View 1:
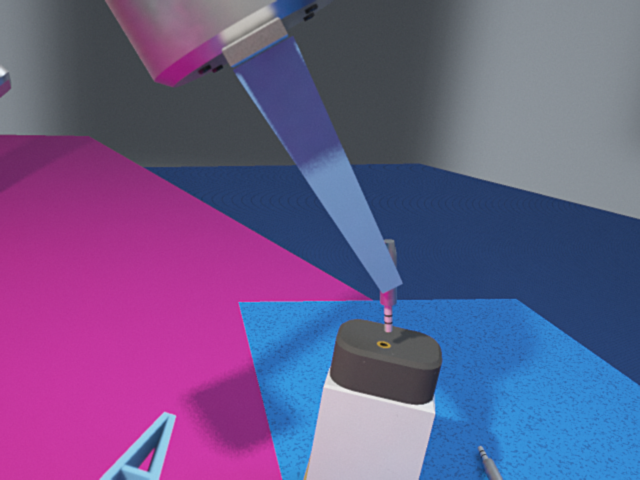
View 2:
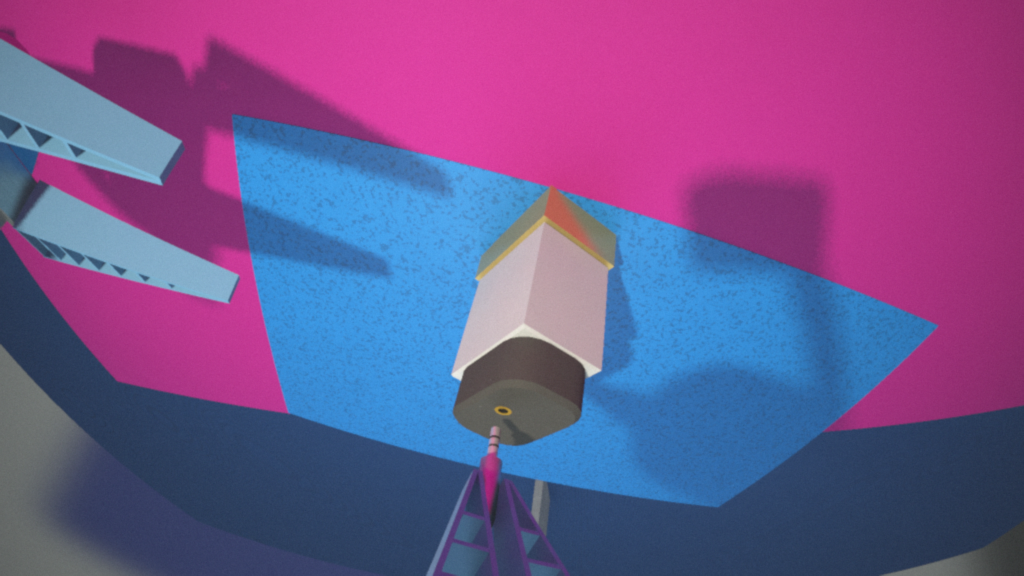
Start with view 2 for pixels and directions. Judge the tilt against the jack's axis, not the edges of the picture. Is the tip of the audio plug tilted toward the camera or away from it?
away

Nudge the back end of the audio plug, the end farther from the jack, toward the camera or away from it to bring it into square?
Away from it

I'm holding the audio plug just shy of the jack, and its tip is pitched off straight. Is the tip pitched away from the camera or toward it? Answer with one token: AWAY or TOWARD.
AWAY

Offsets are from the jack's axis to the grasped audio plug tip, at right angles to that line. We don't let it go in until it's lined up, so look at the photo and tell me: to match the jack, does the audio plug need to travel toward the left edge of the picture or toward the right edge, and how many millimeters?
Toward the right edge, 1 mm

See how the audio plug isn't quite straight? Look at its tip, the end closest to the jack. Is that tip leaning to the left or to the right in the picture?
Left

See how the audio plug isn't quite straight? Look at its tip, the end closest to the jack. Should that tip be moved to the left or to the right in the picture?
Right

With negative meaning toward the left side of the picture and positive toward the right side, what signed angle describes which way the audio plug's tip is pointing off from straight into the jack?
-3°
